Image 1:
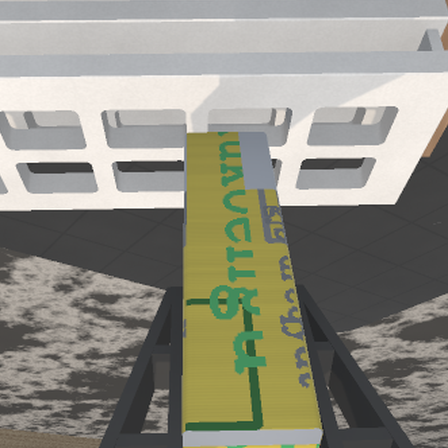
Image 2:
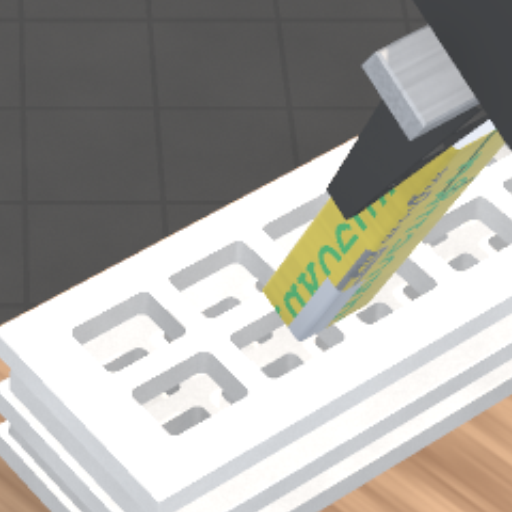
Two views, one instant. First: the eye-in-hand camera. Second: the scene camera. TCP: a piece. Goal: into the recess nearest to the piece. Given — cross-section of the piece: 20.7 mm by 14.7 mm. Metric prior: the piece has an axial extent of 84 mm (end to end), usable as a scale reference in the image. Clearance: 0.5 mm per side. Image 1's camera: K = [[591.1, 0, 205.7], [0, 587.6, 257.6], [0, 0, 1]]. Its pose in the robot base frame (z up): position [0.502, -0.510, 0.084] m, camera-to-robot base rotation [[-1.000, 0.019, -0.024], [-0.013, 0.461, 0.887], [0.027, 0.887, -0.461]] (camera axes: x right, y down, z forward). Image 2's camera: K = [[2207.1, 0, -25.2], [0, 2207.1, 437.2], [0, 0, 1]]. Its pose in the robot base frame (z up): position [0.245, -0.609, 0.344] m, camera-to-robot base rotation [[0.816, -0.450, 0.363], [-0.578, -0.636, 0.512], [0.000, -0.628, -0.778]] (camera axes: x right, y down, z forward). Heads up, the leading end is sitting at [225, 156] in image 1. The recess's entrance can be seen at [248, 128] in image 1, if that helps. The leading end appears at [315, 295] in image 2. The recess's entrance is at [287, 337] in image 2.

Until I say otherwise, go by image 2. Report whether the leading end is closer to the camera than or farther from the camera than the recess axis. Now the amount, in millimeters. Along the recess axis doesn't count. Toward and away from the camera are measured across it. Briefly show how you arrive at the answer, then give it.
Image 2: leading end at [315, 295], recess at [287, 337]
Image 1: leading end at [225, 156], recess at [248, 128]
Let g be the gap along the axis, d the offset away from image 2's camera, and s the offset to the right in image 2
s ≈ 4.6 mm
In image 2 it looks 9.8 mm out along the axis: 0.67 g + 0.74 d - 0.01 s = 9.8
In image 1 it looks -6.6 mm across the axis (right is positive): -0.82 d - 0.57 s = -6.6
Solving: g = 9.3 mm, d = 4.9 mm
So: Farther, 4.9 mm

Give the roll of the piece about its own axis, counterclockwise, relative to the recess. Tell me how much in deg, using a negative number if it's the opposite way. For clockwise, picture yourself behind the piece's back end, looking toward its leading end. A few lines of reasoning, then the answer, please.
Across its leading end, its midline runs from [296, 268] to [335, 323]
Matched to the recess, that would run from [296, 268] to [335, 323]
So it's rolled about 0°
So: 0

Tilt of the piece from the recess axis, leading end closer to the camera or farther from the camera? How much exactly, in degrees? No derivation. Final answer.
Farther, 14 degrees

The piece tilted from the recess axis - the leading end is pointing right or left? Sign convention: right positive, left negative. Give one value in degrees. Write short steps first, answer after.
Leading end at [315, 295]
50 mm back along its center line: [403, 185]
If it were straight, that would be at [345, 126]
The difference has a component of 66.3 px right
At about 5.11 px/mm, that's 66.3 / 5.11 = 13.0 mm
Its back end leans asin(13.0 / 50) = 15° that way, so its leading end points left
So: -15

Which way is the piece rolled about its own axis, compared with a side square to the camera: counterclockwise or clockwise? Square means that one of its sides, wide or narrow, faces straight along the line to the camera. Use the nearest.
Clockwise
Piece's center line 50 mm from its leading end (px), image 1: [236, 296]
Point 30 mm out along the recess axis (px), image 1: [256, 225]
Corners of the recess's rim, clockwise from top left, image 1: [208, 108], [293, 107], [285, 146], [207, 147]
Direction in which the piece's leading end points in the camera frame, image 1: [-0.02, -0.67, 0.74]
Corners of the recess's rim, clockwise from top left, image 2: [225, 336], [301, 294], [348, 337], [272, 381]
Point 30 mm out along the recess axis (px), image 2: [303, 242]
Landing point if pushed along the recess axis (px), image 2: [310, 324]
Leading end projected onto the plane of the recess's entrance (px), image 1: [223, 128]
